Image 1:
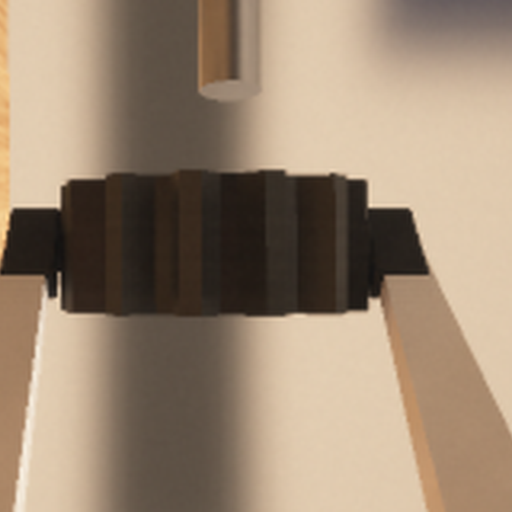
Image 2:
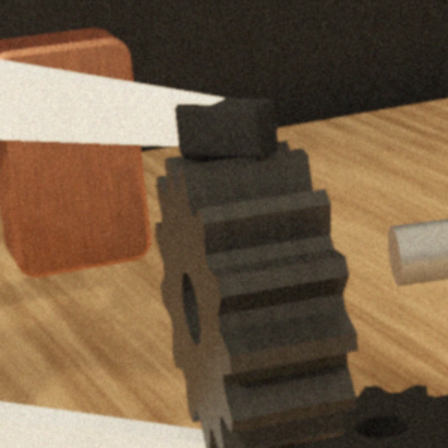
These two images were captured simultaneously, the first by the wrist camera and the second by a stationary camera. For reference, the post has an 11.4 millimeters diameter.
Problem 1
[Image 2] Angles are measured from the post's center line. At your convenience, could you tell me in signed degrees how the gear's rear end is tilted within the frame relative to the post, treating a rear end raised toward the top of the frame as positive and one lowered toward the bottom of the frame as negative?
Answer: -2.0°
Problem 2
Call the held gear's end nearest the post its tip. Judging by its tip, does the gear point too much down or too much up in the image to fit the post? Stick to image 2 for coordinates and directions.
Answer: up
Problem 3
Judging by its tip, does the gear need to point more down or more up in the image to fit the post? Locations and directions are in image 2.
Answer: down
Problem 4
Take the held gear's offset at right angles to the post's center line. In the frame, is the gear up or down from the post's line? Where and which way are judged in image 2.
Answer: It's down from the line in the frame.
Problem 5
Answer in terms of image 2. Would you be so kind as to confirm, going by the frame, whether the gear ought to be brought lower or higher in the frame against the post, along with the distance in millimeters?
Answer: Higher, 4 mm
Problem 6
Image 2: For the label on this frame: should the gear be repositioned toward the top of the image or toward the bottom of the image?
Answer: Top
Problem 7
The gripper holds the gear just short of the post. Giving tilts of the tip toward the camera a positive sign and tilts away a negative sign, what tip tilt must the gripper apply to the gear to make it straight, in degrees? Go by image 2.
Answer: +7.0°
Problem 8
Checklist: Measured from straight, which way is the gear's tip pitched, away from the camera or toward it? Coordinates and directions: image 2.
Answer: The tip is pitched 7.0° away from the camera.
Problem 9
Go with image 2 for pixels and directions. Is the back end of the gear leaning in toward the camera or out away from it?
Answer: toward
